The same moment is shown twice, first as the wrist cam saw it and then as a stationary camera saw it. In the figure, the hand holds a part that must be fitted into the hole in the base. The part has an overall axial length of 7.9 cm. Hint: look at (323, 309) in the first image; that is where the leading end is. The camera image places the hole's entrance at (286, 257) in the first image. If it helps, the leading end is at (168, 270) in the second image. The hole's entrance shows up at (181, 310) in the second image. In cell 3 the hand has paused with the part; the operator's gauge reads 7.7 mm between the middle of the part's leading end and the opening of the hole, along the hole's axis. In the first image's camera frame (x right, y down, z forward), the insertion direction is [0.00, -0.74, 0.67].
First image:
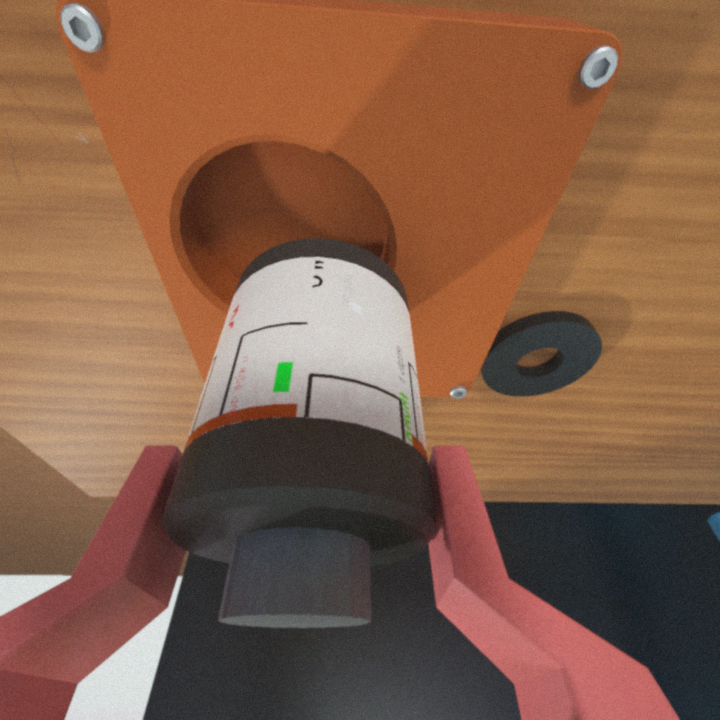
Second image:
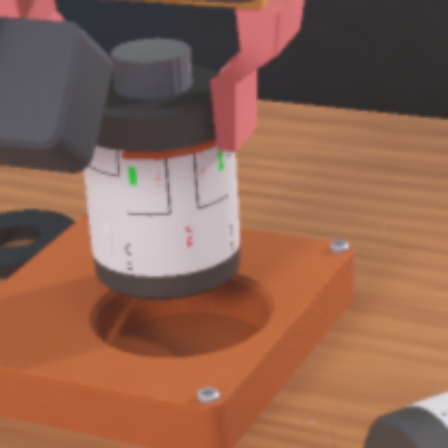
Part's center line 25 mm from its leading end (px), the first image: (317, 373)
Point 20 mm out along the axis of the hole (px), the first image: (277, 300)
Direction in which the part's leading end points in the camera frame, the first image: [0.00, -0.77, 0.64]
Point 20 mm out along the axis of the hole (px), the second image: (176, 259)
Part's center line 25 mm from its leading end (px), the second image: (163, 204)
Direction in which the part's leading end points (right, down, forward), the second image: [0.05, 0.85, 0.53]
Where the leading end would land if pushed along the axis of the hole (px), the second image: (170, 289)
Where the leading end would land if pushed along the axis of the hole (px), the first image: (325, 293)
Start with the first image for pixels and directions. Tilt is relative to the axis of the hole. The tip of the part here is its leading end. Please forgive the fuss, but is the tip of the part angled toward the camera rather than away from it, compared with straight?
Yes
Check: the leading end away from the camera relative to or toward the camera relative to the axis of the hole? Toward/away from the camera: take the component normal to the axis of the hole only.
Away
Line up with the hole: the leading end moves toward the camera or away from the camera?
Toward
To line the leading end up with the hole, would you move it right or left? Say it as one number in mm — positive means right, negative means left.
-13.1
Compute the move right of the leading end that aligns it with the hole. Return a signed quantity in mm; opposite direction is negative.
-13.1
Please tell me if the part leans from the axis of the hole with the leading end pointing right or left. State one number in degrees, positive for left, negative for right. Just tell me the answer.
1
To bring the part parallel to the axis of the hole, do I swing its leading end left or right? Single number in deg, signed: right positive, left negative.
1
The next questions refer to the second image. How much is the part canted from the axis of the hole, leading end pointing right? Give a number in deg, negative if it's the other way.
-1
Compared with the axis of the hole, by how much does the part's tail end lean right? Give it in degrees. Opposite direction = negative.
1
